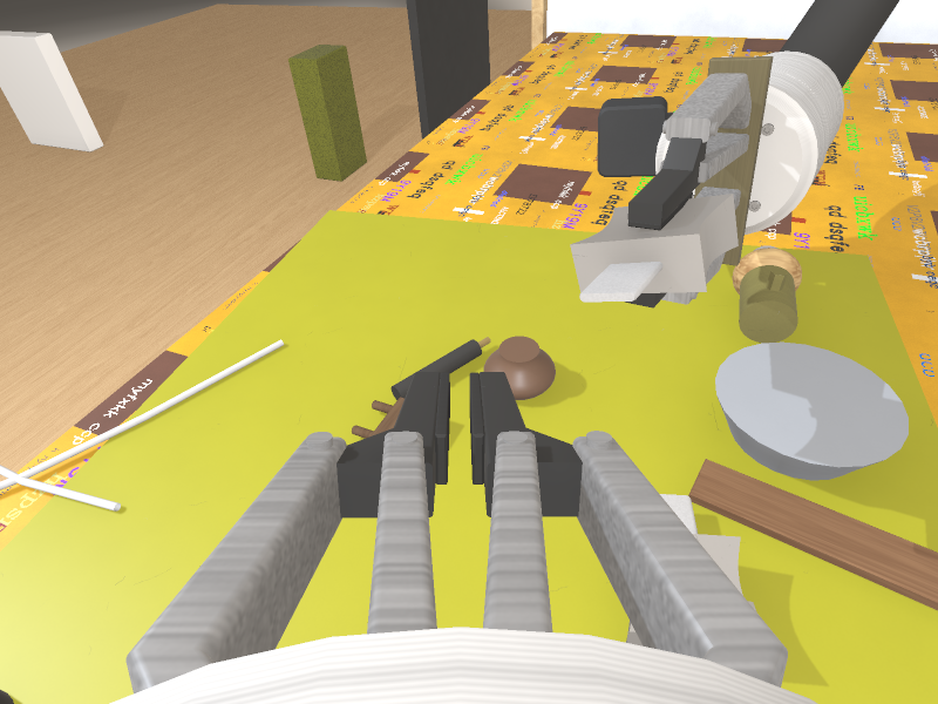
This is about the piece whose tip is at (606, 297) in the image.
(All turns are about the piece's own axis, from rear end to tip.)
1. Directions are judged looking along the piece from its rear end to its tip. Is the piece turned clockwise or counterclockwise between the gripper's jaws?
clockwise
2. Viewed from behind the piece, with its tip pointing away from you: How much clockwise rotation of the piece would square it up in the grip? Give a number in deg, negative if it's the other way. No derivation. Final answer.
-13.0
